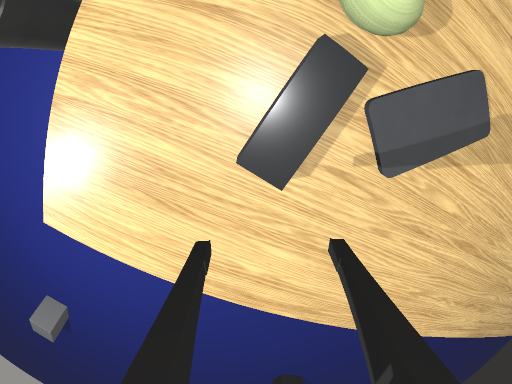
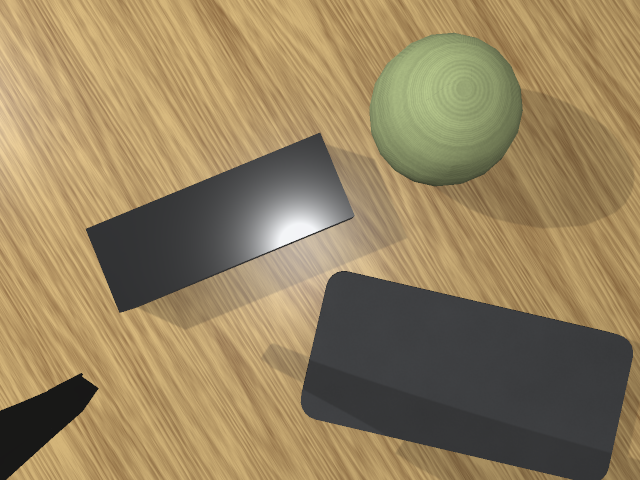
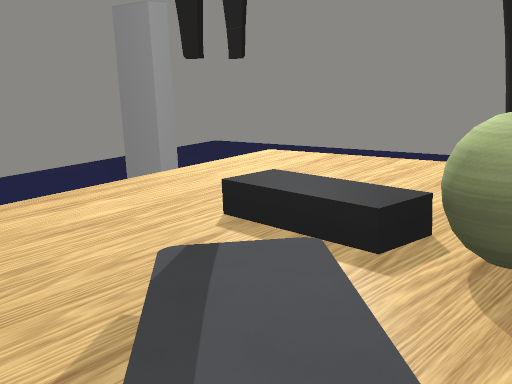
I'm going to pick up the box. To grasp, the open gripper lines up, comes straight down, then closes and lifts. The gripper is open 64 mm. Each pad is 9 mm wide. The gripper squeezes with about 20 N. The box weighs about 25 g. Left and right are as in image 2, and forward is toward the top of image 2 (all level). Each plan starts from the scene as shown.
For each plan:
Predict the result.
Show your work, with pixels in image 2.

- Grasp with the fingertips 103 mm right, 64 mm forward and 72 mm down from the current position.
Open fingertips: [262, 123] and [376, 202]
Their height above the table: 18 mm
Way in: clear.
The fingers overlap it by 3 mm from their tips.
They meet a corner or a slope.
That's too steep for friction to hold.
Answer: It slips out as the fingers close.

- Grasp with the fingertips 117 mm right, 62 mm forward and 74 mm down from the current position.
Open fingertips: [293, 127] and [407, 206]
Their height above the table: 17 mm
Way in: clear.
The fingers overlap it by 5 mm from their tips.
They only catch its edge, so the first finger pushes it aside.
Answer: A finger catches its edge, and pushes it aside.

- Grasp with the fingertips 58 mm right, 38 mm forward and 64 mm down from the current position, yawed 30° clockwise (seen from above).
Open fingertips: [186, 152] and [248, 282]
Their height above the table: 26 mm
Way in: clear.
Between the pads: nothing. They close 5 mm short of it.
Answer: The fingers miss it, and close on air.
